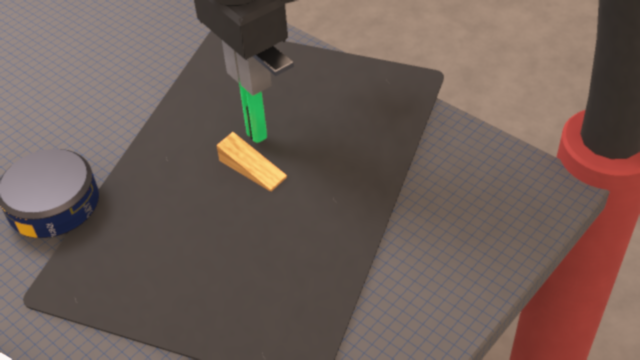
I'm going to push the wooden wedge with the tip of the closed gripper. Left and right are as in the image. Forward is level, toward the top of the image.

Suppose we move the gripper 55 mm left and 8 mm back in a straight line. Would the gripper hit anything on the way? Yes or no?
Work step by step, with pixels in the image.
Path of the gripper's tip: (257, 135) to (200, 143)
Height above the table: 10 mm to 10 mm
After 13 mm, a finger hits the wooden wedge at (240, 139).
Answer: Yes
